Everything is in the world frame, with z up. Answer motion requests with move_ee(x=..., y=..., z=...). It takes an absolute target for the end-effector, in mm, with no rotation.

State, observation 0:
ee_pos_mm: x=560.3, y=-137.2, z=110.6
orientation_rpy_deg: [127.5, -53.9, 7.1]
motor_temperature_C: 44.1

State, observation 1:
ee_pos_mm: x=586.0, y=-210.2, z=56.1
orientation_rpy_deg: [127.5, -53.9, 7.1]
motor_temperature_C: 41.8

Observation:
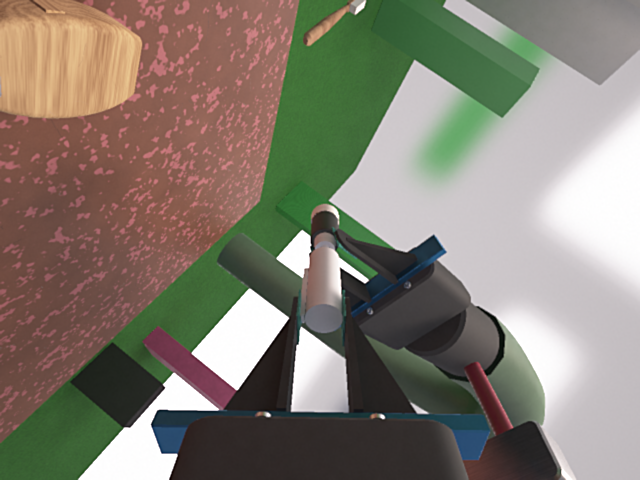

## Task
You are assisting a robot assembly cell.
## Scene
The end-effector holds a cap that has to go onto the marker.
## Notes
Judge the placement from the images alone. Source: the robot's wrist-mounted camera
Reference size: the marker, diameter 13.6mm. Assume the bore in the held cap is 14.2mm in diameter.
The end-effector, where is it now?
x=586.0, y=-210.2, z=56.1
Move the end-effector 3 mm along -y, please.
move_ee(x=586.0, y=-213.2, z=56.1)
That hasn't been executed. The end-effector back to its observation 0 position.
move_ee(x=560.3, y=-137.2, z=110.6)
